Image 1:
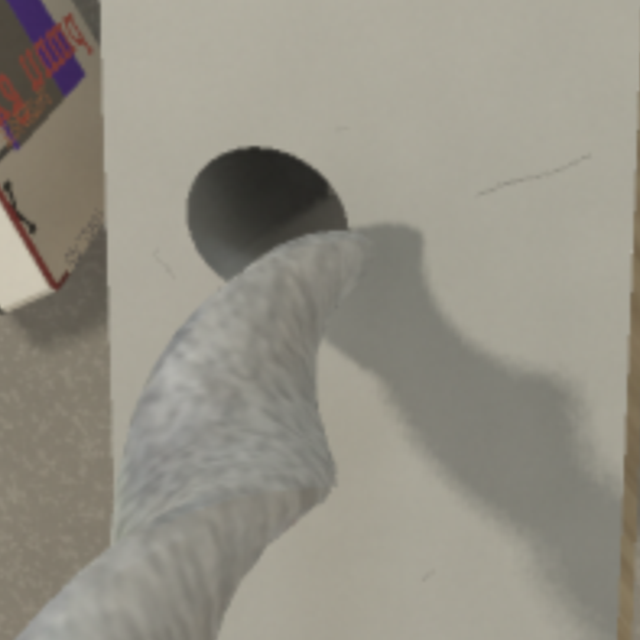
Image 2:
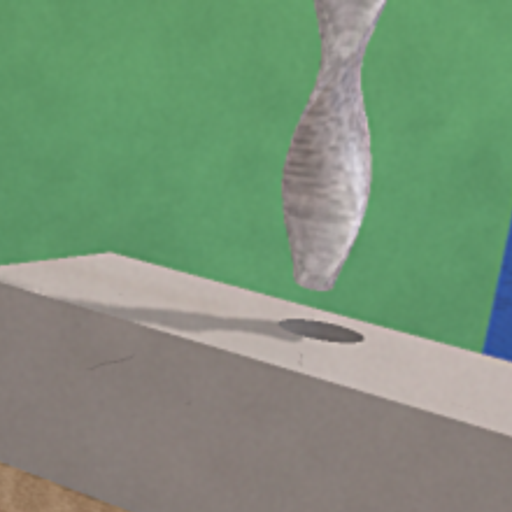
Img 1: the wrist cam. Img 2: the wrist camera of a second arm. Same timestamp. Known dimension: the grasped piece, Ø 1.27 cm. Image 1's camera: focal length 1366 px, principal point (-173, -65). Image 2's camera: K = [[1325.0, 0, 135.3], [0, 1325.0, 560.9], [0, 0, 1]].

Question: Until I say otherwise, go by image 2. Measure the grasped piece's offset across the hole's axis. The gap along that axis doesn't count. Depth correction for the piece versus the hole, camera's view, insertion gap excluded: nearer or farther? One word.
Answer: farther
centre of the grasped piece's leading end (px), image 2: (313, 282)
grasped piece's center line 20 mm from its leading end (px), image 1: (245, 414)

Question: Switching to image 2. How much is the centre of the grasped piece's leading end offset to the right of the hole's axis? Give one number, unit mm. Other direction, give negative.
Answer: -2.6

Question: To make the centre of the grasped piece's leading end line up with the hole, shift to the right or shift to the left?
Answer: right

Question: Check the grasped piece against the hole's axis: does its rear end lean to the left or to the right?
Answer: left

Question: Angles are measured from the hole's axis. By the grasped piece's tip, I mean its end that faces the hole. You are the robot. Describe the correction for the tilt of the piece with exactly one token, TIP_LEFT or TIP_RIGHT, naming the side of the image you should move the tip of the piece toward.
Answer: TIP_LEFT
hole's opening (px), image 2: (321, 330)
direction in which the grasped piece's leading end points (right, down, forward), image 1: [0.48, -0.24, 0.85]
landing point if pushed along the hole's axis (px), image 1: (322, 239)
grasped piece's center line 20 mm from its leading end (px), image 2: (331, 141)
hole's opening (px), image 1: (265, 223)
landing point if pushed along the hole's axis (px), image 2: (303, 333)
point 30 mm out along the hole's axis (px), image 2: (362, 126)
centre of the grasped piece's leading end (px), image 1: (301, 275)
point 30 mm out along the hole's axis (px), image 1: (154, 385)

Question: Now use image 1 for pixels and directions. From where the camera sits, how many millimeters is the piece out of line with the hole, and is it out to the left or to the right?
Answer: 4.6 mm, to the right

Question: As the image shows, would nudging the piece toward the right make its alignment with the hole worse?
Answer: Yes
